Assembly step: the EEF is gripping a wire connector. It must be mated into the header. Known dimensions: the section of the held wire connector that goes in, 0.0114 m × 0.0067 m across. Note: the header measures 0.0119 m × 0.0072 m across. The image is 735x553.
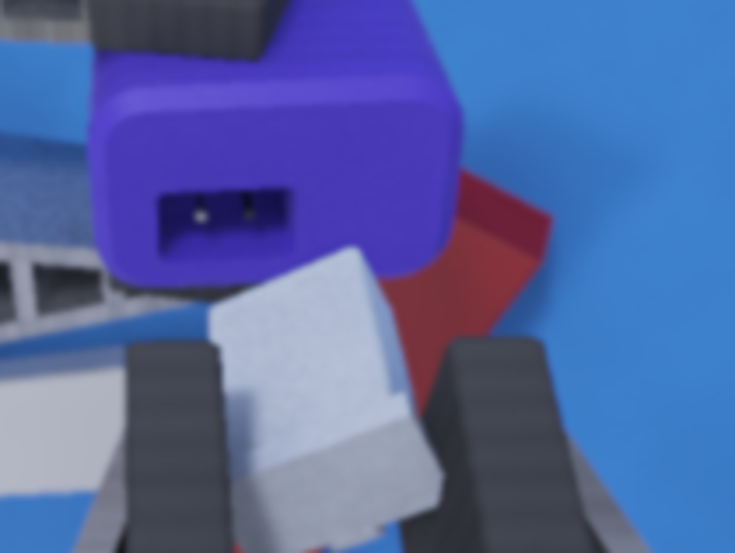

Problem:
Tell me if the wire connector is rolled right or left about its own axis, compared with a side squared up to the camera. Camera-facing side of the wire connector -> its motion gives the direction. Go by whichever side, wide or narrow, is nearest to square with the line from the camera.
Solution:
Left
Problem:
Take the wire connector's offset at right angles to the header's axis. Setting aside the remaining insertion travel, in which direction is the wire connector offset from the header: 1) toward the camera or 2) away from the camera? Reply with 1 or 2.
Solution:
1
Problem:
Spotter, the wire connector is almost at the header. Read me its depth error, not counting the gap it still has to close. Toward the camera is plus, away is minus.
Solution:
+5 mm
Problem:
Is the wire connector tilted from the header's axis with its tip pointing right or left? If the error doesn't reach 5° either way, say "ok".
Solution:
ok
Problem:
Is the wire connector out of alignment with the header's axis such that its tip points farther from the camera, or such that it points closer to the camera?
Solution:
Farther
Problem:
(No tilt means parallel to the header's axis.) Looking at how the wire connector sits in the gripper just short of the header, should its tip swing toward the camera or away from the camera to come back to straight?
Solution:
Its tip should swing 2° toward the camera.
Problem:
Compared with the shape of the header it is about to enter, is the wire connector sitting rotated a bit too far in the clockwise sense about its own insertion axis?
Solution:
No
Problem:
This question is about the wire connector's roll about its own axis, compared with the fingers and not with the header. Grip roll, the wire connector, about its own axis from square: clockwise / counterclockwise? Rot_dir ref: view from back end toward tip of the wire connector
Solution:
Counterclockwise
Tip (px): [299, 311]
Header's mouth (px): [226, 225]
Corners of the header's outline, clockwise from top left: [155, 192], [296, 186], [294, 257], [158, 262]
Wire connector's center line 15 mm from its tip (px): [321, 452]
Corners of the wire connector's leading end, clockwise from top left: [205, 307], [355, 243], [393, 314], [247, 373]
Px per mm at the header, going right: 11.6
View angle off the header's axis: 33°
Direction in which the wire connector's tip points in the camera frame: [0.03, -0.57, 0.82]
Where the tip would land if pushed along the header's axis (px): [273, 166]
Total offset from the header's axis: 7 mm
